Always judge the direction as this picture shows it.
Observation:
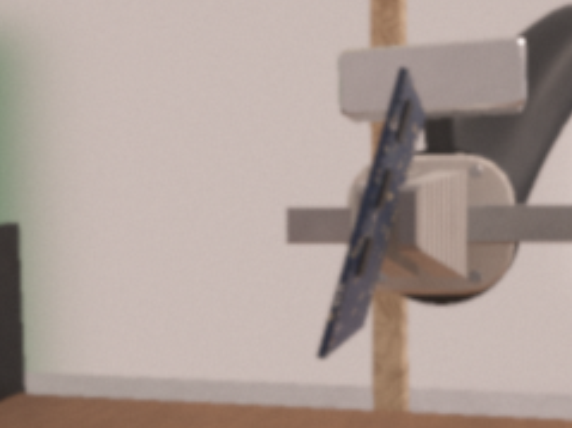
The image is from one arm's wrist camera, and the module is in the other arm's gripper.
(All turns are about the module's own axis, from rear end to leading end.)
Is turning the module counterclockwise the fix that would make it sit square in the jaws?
yes

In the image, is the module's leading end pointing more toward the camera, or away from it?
toward

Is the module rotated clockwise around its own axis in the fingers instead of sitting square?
yes
